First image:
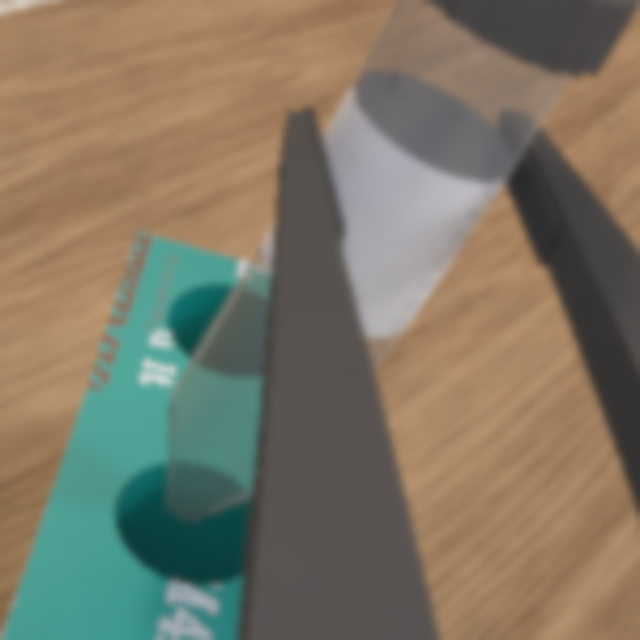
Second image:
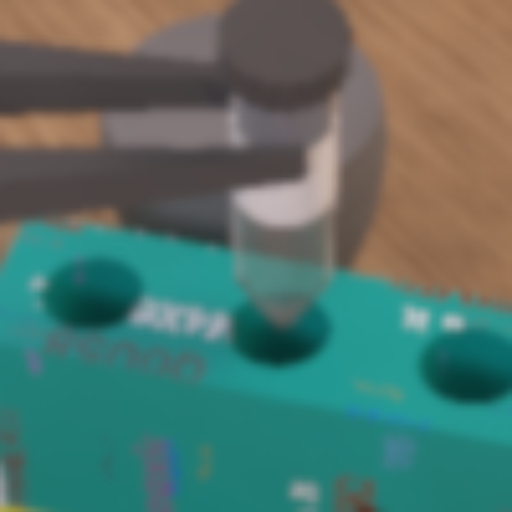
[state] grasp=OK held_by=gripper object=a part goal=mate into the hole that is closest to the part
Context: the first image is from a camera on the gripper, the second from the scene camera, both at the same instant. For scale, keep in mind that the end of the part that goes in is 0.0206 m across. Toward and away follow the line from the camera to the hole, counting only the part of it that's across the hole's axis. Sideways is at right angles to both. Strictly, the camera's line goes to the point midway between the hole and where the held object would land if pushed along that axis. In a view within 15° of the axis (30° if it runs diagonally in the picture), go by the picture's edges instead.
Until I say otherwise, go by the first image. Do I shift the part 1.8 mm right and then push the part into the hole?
No. Tilt the part's upper end 9.1° left and 5.7° closer to the camera, pivoting on its tip. Then make that move, and push it straight in.
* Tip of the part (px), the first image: (184,506)
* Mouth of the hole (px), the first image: (191,521)
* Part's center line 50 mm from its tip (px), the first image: (350,258)
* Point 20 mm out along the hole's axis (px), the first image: (226,437)
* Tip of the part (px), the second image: (283,315)
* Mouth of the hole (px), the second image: (279,329)
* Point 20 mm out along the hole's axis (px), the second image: (276,262)
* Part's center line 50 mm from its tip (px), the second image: (283,175)
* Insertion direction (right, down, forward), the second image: [0.03, 0.79, 0.61]
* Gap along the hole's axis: 2.5 mm
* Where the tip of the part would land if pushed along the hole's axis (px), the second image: (283,323)
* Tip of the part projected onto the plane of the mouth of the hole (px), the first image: (180,515)

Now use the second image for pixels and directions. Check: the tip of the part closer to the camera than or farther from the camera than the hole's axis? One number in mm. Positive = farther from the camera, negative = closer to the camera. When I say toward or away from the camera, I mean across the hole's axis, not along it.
1.6

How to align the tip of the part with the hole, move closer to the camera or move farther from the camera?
Closer
